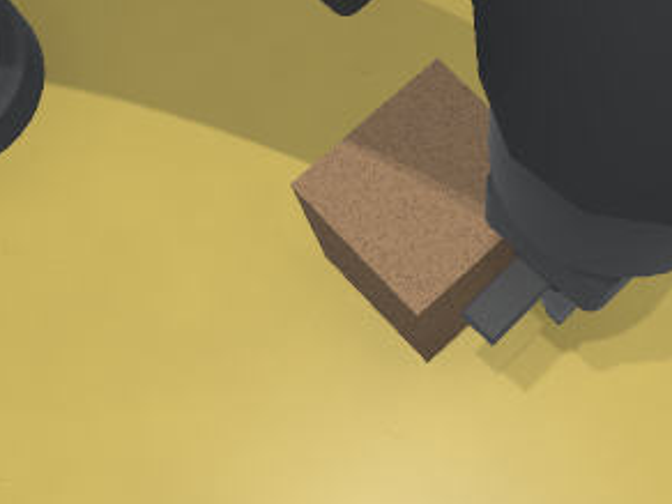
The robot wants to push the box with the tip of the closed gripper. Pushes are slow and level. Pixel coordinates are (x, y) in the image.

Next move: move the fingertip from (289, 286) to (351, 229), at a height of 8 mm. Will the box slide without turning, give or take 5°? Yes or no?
No
